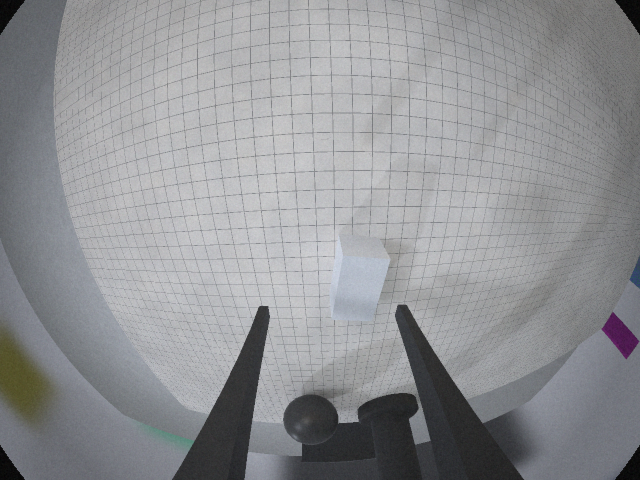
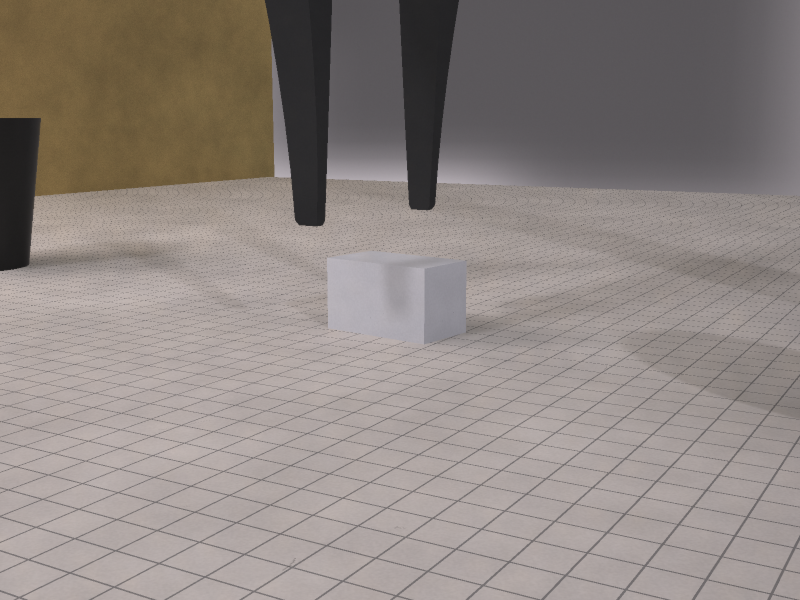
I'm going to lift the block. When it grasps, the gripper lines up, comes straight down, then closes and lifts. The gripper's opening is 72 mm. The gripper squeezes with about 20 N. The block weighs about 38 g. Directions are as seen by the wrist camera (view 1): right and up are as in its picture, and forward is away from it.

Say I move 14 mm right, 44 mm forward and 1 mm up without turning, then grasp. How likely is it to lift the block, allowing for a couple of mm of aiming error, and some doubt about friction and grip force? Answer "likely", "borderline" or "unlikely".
likely

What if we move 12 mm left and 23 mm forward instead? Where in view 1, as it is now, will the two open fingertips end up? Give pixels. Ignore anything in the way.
[259, 300] and [368, 300]

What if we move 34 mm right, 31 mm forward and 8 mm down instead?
[328, 310] and [425, 305]
